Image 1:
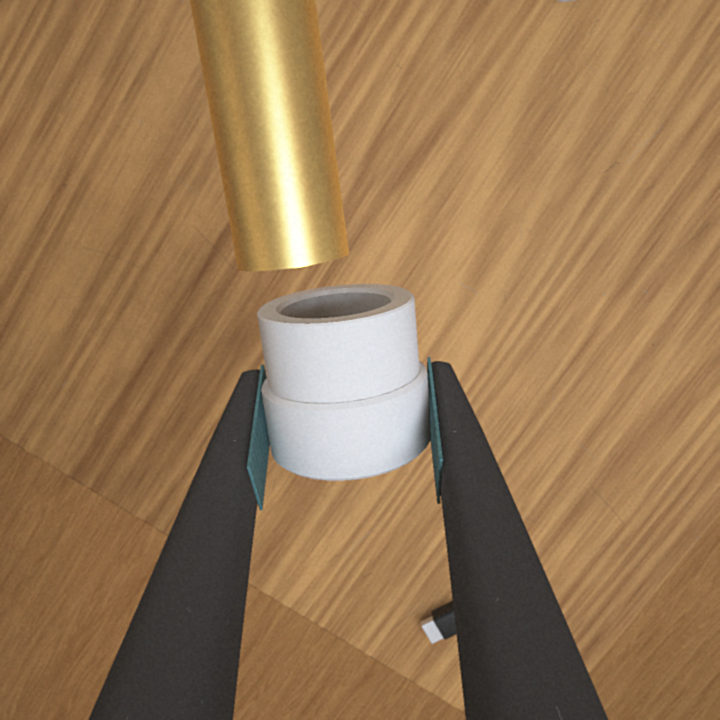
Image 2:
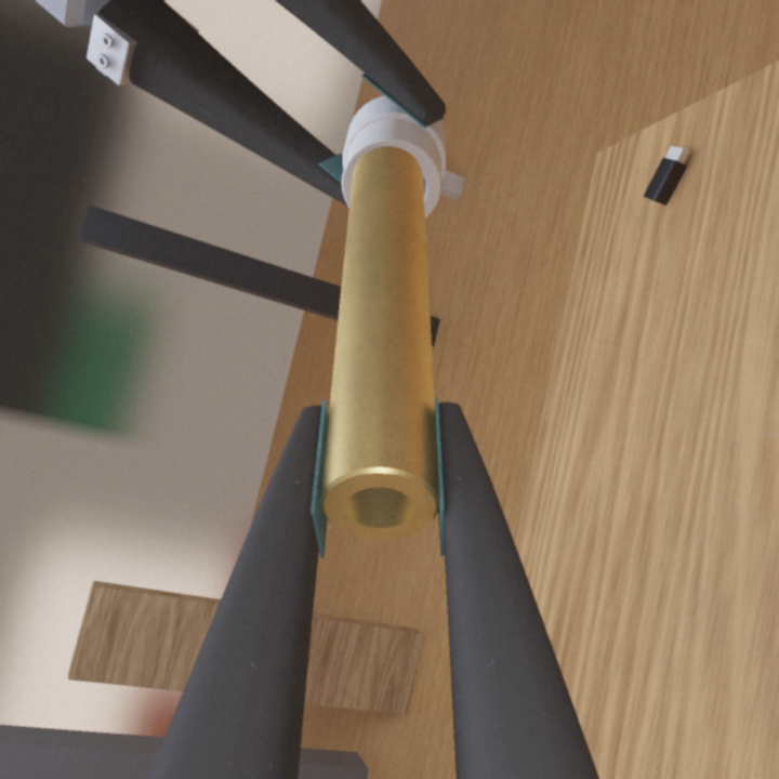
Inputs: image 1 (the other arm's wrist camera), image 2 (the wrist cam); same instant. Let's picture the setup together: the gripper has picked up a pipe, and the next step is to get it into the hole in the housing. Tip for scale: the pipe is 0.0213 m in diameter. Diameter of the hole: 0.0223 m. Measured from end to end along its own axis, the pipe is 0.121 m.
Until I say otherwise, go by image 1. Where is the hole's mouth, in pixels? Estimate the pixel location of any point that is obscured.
(335, 301)
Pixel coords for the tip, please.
(293, 260)
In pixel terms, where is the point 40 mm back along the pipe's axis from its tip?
(258, 31)
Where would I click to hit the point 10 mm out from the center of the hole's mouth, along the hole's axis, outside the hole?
(329, 252)
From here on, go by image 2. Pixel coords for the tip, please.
(387, 179)
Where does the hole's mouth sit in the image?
(390, 187)
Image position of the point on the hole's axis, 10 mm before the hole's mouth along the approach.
(388, 203)
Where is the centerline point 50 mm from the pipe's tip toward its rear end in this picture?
(385, 276)
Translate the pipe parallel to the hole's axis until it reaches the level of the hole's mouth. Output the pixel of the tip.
(389, 164)
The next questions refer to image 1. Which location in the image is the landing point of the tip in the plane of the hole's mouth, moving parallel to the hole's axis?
(300, 309)
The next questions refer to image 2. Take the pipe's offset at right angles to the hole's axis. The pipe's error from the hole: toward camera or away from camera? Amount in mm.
Toward camera, 8 mm.
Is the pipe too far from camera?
No
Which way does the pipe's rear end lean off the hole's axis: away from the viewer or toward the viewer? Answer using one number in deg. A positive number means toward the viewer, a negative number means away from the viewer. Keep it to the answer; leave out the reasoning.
+0.6
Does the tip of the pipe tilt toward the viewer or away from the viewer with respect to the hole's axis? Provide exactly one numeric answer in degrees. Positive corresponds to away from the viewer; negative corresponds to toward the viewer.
+0.6
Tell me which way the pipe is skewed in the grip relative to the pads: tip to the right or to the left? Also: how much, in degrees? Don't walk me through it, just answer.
0.0 degrees
